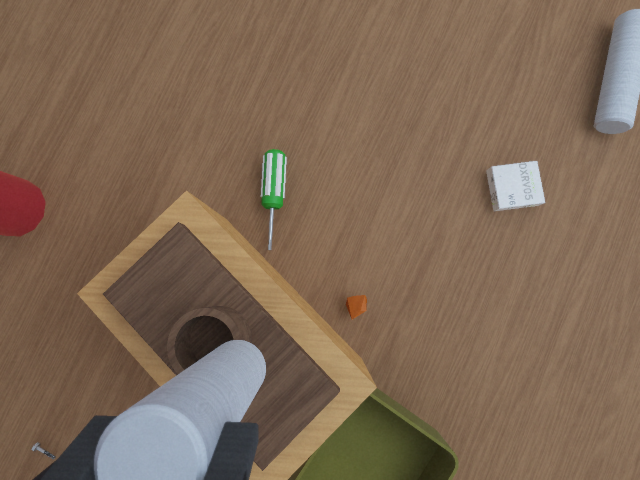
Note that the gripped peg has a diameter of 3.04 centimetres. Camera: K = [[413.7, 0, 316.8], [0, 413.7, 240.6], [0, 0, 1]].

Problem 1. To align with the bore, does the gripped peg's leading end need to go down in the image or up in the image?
Up

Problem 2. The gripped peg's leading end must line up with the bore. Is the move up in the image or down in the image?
Up

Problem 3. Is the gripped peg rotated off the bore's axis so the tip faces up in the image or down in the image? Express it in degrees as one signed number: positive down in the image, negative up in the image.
-2.4
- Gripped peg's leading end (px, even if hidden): (238, 368)
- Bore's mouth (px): (204, 345)
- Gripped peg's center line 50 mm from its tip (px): (212, 395)
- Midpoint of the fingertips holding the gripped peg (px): (176, 428)
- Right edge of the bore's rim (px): (233, 346)
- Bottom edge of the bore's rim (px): (203, 376)
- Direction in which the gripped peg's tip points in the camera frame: [0.02, 0.08, 1.00]
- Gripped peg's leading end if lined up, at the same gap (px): (201, 347)
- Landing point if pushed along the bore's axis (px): (240, 366)
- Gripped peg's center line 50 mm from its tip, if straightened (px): (212, 390)
